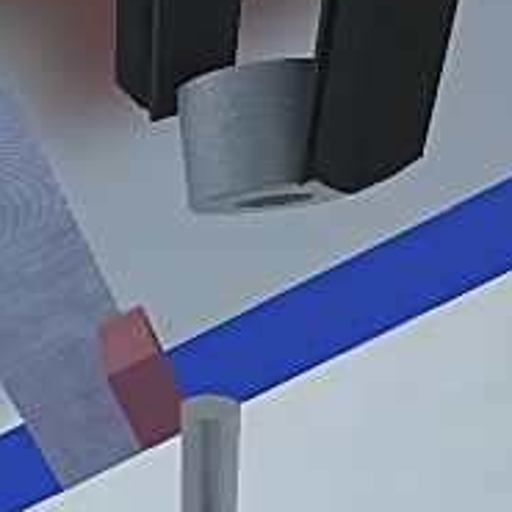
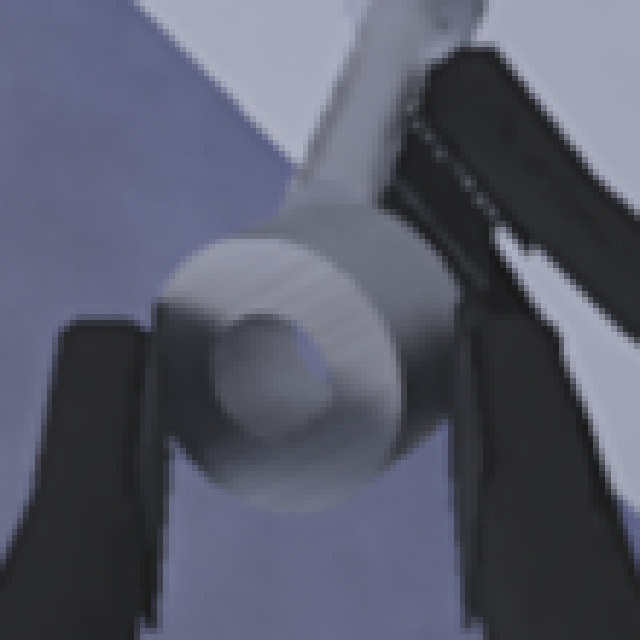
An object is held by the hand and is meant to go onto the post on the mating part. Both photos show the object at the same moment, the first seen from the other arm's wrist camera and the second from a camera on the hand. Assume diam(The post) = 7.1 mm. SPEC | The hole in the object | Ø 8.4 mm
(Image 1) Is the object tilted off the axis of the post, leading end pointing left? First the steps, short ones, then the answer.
Leading end at (274, 200)
10 mm back along its center line: (265, 92)
If it were straight, that would be at (279, 90)
The difference has a component of 13.7 px left
At about 10.11 px/mm, that's 13.7 / 10.11 = 1.4 mm
Its tail end leans asin(1.4 / 10) = 8° that way, so its leading end points right
Answer: no

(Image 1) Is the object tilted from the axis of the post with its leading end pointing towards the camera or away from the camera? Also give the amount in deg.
19° towards

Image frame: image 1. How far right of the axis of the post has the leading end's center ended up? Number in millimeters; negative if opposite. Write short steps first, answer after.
Leading end at (274, 200), post at (210, 406)
Gap along the axis ≈ 22.9 mm
Pushed straight on, it lands at (263, 410)
Its miss has a component of 52.9 px right
Scale that way ≈ 8.47 px/mm
Offset = 52.9 / 8.47 = 6.2 mm
Answer: 6.2
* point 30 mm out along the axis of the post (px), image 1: (215, 120)
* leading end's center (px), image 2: (347, 331)
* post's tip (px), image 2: (324, 222)
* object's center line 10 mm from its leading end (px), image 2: (276, 374)
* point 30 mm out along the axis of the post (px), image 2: (248, 422)
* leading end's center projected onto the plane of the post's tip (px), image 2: (393, 187)
